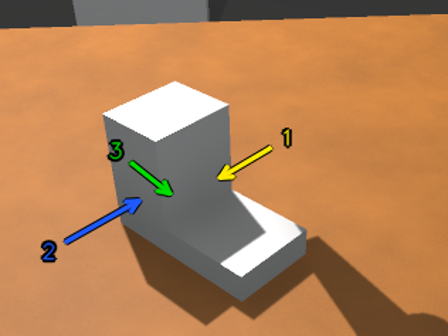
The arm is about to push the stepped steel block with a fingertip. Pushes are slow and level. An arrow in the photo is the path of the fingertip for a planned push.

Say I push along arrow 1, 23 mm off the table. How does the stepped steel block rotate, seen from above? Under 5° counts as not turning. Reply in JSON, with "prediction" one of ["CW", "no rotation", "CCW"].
{"prediction": "CW"}
